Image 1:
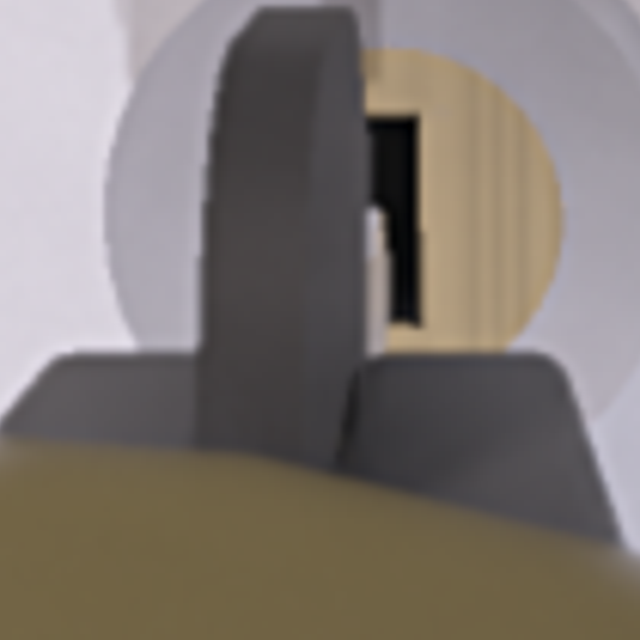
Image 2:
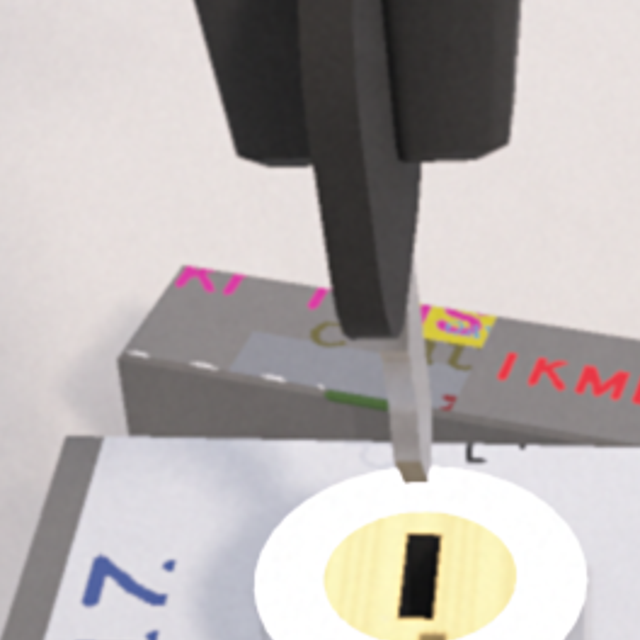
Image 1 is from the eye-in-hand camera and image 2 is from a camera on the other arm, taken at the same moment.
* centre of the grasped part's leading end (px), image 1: [362, 290]
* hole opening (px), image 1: [389, 219]
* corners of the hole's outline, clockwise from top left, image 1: [357, 111], [421, 111], [422, 327], [358, 326]
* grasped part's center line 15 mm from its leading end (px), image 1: [334, 369]
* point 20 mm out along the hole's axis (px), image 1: [327, 332]
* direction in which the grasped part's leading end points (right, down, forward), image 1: [-0.02, -0.06, 1.00]
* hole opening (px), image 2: [420, 575]
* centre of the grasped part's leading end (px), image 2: [417, 472]
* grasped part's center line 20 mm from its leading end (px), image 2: [388, 238]
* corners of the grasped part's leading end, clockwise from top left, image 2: [405, 460], [432, 460], [429, 484], [403, 484]
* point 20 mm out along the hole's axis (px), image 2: [409, 352]
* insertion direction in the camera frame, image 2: [0.05, 0.79, 0.61]
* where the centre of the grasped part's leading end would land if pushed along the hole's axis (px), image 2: [422, 566]
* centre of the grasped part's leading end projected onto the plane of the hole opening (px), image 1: [388, 243]

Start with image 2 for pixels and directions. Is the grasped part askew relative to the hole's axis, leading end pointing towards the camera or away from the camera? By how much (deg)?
1.8 degrees away

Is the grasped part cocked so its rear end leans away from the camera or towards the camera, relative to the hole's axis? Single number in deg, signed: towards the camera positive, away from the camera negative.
1.8

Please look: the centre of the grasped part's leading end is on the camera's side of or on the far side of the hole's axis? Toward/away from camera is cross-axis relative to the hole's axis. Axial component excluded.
far side

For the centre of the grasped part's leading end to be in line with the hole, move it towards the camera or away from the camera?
towards

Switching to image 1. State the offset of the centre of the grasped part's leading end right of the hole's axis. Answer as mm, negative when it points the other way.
0
